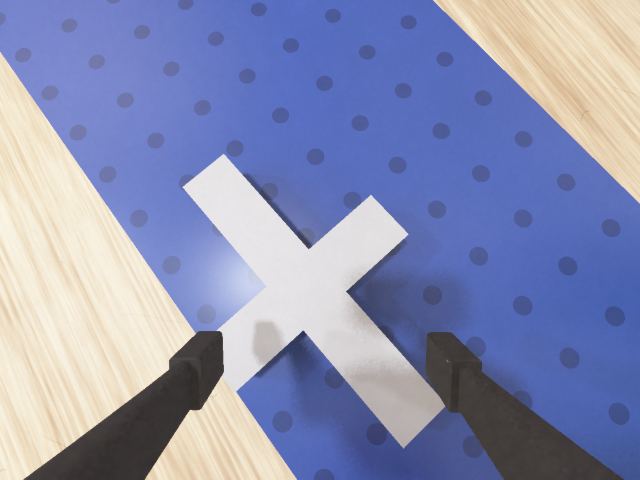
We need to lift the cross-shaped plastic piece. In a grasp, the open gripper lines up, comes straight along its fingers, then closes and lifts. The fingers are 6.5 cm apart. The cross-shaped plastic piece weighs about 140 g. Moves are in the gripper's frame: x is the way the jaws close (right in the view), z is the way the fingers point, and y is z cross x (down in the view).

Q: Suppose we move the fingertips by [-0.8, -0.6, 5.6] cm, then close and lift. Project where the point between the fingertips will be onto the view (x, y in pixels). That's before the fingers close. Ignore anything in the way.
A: [308, 288]

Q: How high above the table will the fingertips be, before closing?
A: 1.2 cm

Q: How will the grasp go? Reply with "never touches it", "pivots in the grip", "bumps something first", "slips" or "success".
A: success

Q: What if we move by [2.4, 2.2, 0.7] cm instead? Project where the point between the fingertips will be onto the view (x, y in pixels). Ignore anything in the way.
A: [391, 401]

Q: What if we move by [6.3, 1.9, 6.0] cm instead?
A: [442, 332]
